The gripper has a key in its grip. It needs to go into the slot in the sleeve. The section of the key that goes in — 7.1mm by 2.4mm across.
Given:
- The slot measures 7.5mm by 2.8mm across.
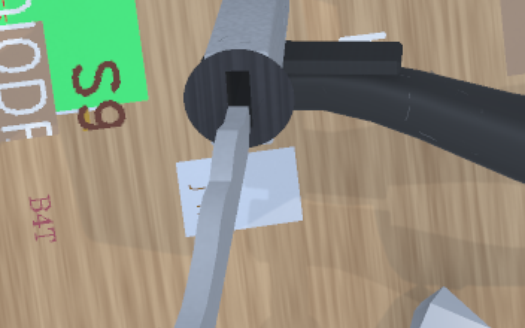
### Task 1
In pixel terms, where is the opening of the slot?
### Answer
(239, 99)
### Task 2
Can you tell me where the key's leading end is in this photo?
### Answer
(239, 113)
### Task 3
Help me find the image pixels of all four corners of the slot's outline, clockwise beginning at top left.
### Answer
(225, 71), (249, 70), (253, 127), (229, 128)
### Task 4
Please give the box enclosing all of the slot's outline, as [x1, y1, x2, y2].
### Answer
[225, 70, 253, 128]
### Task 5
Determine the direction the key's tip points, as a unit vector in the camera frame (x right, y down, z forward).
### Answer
[0.01, -0.62, 0.79]
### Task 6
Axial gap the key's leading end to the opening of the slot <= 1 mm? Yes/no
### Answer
Yes
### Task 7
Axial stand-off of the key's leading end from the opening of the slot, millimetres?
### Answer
1 mm
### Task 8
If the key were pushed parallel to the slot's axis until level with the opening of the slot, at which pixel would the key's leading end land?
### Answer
(239, 109)
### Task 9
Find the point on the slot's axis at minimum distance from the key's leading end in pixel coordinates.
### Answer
(238, 102)
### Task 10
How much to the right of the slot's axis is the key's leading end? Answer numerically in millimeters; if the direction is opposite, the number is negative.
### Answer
0
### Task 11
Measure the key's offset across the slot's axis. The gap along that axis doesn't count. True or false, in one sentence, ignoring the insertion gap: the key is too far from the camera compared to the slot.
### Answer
True, it is too far from the camera.
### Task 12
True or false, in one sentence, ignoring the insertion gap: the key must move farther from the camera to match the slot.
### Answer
False, it must not move farther from the camera.
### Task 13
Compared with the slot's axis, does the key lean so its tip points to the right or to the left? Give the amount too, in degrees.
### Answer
0°
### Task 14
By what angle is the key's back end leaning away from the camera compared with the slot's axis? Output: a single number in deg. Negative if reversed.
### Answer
20
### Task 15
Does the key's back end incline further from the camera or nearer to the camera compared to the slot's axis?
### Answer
Further
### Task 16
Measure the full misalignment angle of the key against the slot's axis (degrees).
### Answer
20°
